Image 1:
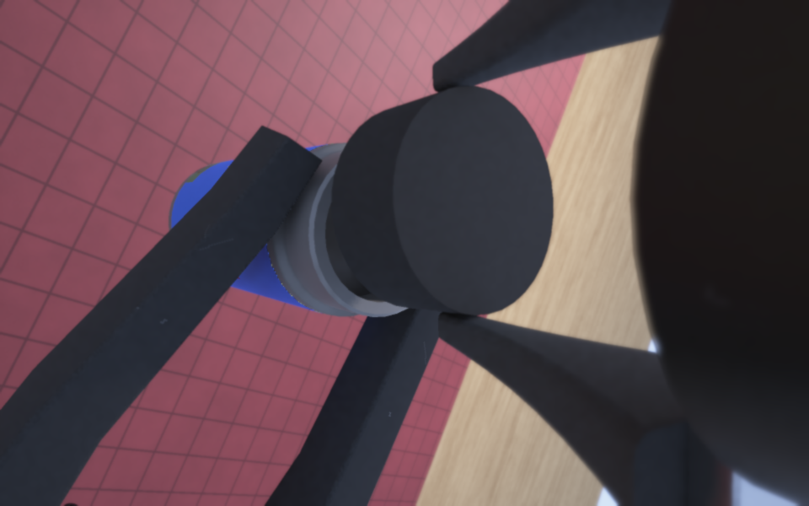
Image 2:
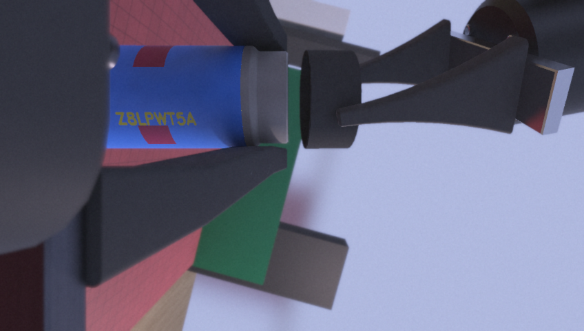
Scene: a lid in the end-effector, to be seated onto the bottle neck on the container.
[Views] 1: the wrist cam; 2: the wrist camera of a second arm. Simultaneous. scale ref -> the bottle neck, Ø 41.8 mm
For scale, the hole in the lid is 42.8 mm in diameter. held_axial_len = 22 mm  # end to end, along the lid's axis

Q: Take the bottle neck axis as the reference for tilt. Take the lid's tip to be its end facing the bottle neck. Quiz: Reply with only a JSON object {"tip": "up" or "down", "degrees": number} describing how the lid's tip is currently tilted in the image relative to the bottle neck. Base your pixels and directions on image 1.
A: {"tip": "down", "degrees": 4}
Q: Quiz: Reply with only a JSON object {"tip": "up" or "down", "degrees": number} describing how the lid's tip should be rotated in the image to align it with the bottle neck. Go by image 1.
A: {"tip": "up", "degrees": 4}
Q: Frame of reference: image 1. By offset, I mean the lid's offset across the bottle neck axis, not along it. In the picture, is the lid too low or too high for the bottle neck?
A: It's too high in the picture.
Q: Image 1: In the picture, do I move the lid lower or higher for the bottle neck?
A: Move it lower in the picture.
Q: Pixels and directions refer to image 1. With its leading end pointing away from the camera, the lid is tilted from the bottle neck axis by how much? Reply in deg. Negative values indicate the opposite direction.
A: -1
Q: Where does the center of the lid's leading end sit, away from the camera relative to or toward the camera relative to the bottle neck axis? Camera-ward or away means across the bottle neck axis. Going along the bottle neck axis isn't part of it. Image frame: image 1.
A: away
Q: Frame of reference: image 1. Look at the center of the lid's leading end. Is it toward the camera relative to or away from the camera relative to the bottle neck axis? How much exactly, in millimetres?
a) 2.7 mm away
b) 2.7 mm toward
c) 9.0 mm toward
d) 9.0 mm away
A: a
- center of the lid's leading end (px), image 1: (416, 207)
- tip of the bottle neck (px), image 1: (386, 232)
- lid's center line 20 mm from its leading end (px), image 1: (477, 201)
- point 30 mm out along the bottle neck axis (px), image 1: (472, 238)
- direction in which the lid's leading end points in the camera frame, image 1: [-0.63, 0.00, 0.78]
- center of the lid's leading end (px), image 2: (304, 100)
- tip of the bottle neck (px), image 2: (288, 98)
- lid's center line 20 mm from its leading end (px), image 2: (344, 100)
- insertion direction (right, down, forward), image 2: [-1.00, 0.00, -0.01]
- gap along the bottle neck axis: 8.0 mm
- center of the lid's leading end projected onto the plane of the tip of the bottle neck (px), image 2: (288, 100)
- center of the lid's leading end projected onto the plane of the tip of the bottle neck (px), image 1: (396, 207)
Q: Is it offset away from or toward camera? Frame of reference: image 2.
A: Away
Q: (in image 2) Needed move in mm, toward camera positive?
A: 6.6 mm
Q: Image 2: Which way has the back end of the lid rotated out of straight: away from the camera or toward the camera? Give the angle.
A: Away from the camera, 4°
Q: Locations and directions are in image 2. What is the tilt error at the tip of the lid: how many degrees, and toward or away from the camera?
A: 4° toward the camera
